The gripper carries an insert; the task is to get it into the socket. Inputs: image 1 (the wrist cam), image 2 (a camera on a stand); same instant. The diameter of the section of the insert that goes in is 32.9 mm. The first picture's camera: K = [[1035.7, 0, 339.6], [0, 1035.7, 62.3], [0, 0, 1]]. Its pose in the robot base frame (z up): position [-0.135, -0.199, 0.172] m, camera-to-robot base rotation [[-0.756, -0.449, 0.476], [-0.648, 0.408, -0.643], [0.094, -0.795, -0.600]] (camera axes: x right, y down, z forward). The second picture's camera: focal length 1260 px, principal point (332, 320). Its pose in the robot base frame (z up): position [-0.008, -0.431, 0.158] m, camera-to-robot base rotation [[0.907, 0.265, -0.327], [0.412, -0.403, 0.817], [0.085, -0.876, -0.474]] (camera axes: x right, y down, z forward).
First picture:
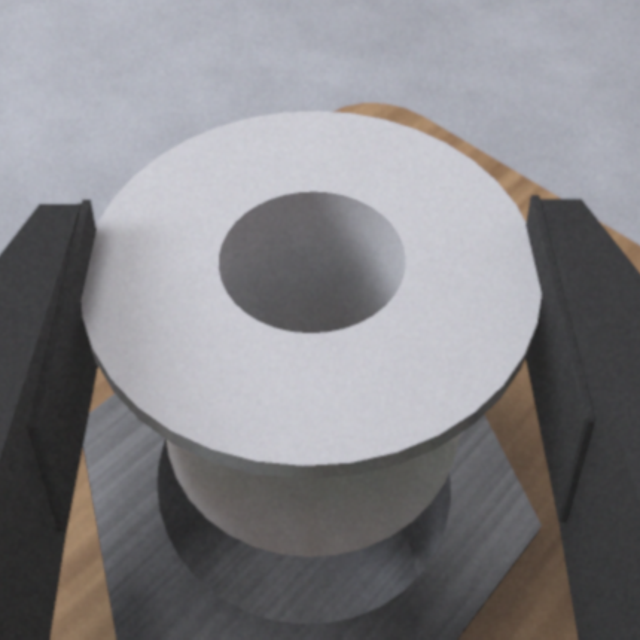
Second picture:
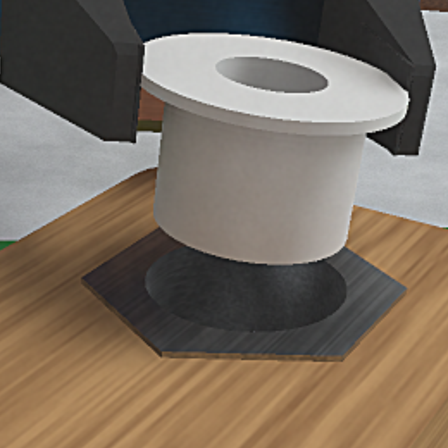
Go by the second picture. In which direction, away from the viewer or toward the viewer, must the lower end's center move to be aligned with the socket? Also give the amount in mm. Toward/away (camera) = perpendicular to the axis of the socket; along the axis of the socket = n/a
0.2 mm away

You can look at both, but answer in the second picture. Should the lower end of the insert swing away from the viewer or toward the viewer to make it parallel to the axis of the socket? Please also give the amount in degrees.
1° away

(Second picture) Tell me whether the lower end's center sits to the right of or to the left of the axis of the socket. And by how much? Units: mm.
0.1 mm right

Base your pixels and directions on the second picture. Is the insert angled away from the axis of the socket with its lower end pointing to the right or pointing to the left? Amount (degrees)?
5° left
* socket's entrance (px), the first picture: (305, 472)
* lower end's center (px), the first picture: (313, 412)
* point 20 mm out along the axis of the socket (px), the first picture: (319, 368)
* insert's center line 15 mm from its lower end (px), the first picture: (312, 327)
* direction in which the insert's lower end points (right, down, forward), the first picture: [-0.01, 0.80, 0.61]
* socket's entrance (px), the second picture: (247, 282)
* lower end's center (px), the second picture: (250, 222)
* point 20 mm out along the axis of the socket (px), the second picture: (253, 175)
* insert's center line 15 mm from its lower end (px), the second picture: (263, 138)
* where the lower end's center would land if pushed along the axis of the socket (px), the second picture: (247, 283)
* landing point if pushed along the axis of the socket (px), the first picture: (305, 470)
